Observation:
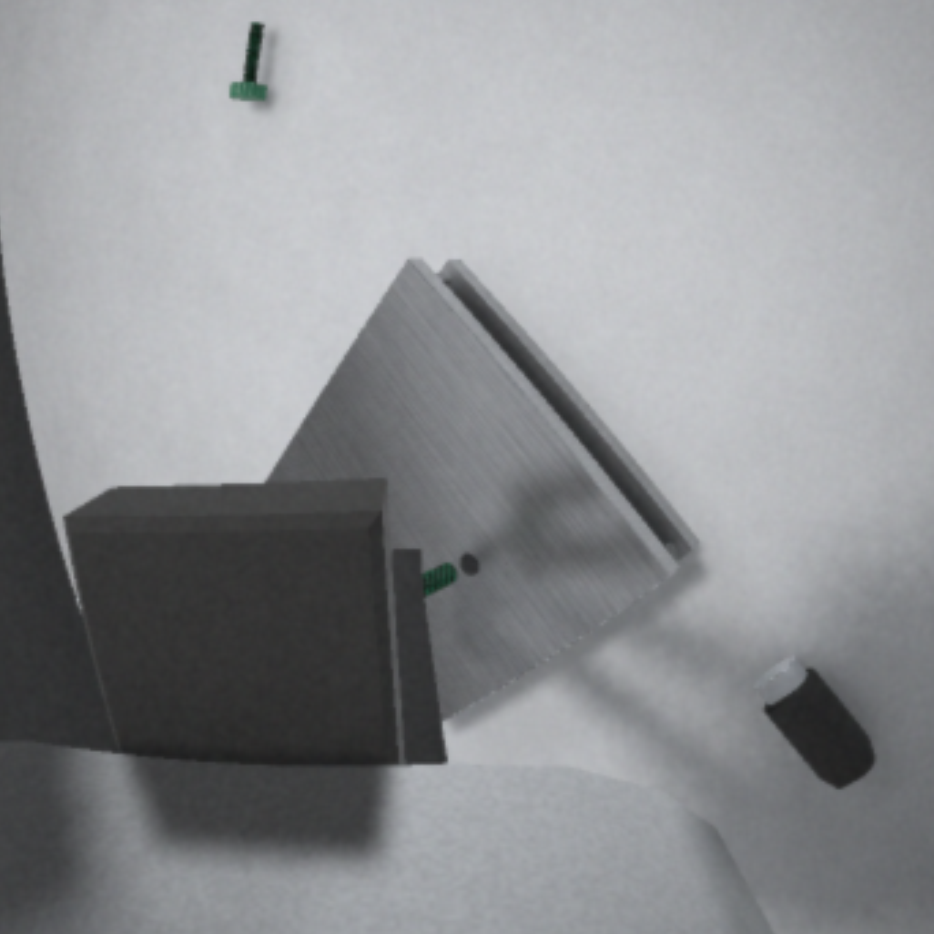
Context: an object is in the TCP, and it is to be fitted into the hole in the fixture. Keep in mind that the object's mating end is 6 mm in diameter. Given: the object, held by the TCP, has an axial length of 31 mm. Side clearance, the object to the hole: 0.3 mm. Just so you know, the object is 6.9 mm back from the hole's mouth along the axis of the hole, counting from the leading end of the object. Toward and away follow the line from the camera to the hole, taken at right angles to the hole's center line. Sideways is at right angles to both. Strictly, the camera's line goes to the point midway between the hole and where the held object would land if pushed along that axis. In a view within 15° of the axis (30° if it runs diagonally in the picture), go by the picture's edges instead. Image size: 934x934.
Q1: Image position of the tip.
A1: (449, 572)
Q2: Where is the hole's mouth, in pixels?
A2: (469, 564)
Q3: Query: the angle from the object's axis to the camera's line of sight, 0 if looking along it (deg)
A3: 45°
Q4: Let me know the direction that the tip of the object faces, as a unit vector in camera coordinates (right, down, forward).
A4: [0.67, -0.15, 0.72]
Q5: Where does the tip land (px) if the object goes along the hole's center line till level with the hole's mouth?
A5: (465, 563)
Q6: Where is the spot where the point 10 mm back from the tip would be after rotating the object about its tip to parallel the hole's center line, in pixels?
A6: (425, 586)
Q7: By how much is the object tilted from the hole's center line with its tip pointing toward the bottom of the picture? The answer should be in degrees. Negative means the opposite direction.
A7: 2
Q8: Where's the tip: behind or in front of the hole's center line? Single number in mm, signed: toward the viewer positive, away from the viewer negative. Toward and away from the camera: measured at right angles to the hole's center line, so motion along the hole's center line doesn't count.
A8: -1.1
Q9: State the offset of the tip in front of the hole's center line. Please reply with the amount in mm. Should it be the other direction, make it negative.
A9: -1.1
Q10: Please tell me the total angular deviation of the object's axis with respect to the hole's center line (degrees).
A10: 2°
